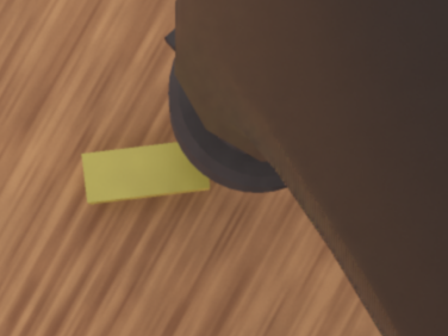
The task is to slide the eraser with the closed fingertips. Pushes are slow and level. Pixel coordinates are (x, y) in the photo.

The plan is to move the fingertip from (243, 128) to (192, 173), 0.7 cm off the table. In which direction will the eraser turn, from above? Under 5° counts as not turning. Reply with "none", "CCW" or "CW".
CW
